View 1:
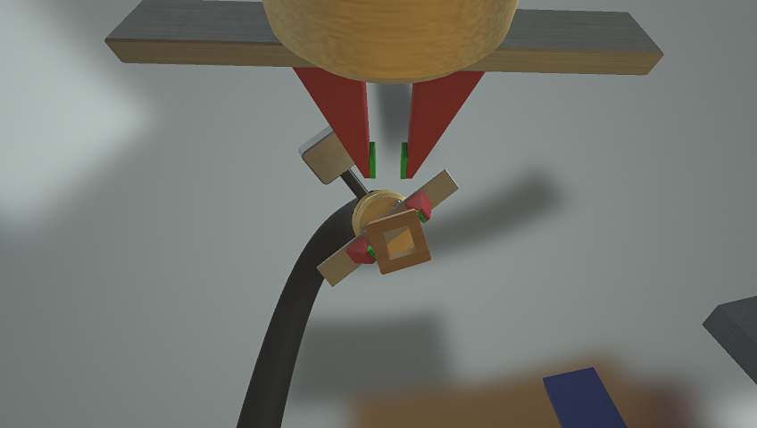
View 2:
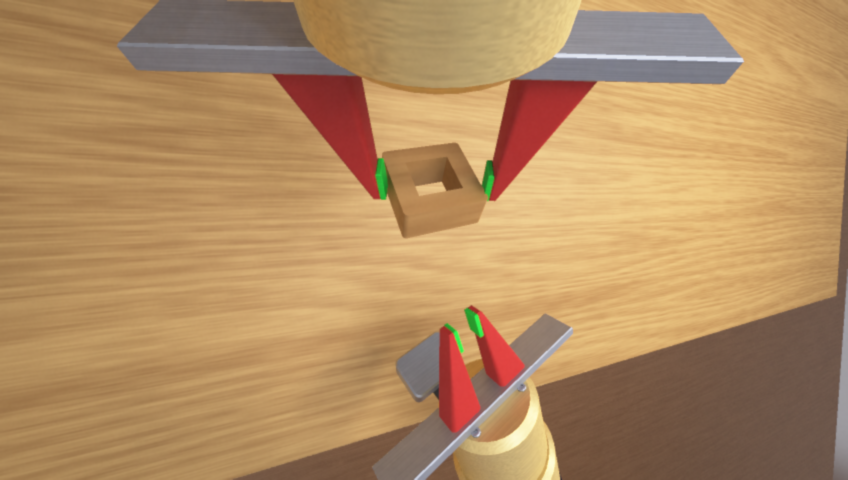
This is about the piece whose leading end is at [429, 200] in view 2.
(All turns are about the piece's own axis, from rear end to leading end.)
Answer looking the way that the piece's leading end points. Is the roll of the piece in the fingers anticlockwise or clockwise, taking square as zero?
Anticlockwise

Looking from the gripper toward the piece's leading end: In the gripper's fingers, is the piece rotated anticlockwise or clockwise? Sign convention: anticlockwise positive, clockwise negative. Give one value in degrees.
20

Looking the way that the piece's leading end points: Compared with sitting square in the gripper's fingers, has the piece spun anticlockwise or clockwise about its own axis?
Anticlockwise

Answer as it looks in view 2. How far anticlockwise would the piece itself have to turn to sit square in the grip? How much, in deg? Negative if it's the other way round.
-20
